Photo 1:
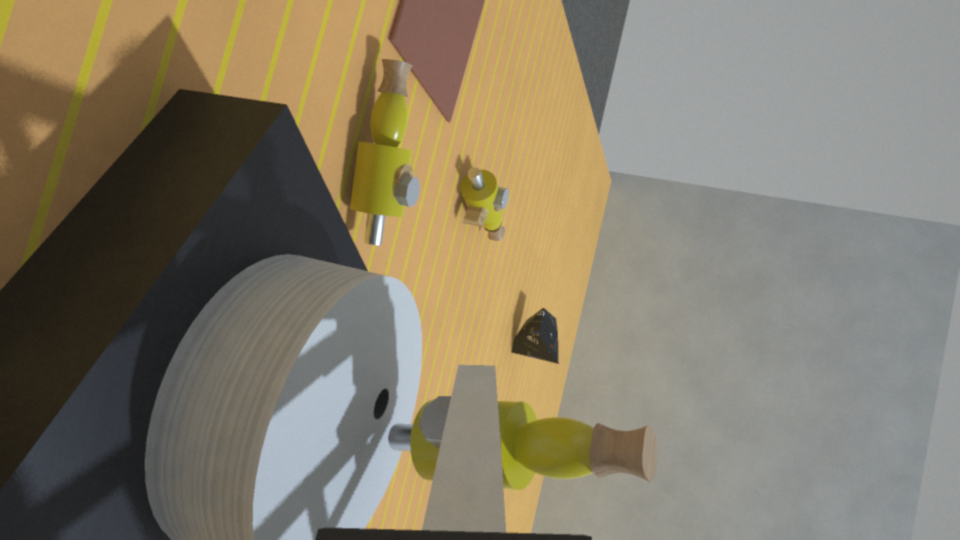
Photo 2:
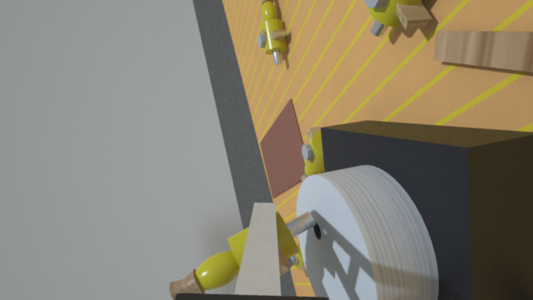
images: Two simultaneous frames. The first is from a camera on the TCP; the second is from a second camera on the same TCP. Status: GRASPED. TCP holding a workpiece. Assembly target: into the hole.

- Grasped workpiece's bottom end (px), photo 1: [395, 436]
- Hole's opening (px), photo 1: [381, 403]
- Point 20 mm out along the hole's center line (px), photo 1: [460, 427]
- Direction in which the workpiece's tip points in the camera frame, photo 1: [-0.86, 0.08, 0.50]
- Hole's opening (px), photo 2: [317, 230]
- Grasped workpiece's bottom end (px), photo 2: [311, 218]
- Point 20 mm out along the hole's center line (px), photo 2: [272, 241]
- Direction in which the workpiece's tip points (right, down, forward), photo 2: [0.88, -0.46, 0.11]
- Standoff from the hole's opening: 0.0035 m
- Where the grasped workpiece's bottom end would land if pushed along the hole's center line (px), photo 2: [319, 216]
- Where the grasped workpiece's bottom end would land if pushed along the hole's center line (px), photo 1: [382, 432]
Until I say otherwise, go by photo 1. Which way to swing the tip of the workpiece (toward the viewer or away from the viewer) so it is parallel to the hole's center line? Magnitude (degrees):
Toward, 17 deg
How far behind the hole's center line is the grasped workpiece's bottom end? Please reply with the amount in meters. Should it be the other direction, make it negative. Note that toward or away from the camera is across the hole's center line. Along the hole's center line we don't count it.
0.0063
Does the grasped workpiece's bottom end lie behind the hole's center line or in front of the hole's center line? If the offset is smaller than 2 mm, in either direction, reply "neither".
Behind
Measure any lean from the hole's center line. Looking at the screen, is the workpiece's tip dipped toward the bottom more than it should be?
Yes
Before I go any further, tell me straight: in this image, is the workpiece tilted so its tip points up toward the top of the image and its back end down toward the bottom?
No
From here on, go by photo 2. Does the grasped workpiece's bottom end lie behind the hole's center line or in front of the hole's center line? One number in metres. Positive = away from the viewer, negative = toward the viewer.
-0.0069
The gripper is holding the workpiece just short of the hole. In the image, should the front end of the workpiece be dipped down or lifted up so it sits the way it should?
down
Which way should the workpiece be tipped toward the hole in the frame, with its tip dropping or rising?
dropping
